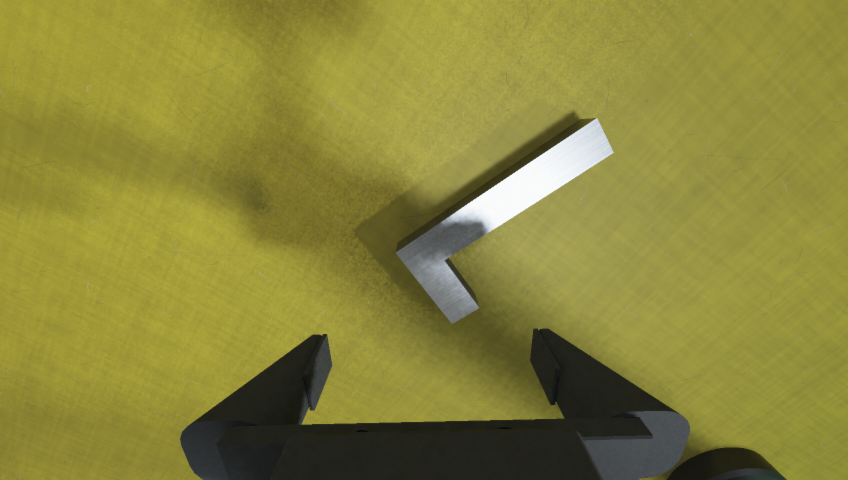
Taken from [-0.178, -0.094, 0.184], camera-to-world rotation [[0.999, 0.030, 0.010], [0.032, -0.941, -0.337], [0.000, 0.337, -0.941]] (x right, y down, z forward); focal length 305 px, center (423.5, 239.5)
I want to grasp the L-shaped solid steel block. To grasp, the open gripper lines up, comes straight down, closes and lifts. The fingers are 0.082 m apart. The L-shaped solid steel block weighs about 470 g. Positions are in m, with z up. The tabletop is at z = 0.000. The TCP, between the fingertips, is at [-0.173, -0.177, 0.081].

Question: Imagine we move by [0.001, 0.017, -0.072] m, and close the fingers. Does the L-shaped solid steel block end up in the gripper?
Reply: Yes.
